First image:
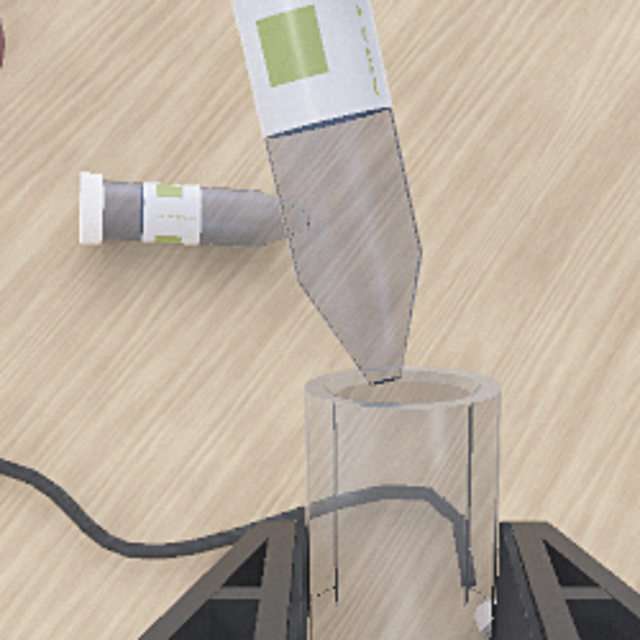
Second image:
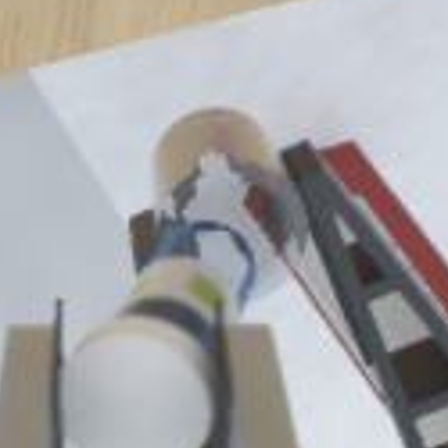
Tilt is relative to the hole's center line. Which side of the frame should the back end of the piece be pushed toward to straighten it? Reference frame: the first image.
Right

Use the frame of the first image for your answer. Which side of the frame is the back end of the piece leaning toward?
Left

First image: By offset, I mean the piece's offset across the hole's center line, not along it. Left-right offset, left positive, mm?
2.0 mm

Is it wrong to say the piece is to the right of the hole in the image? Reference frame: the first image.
Yes

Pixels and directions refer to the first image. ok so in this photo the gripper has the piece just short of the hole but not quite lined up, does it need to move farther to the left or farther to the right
farther to the right

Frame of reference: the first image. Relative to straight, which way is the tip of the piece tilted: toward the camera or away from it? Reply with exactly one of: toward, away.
toward
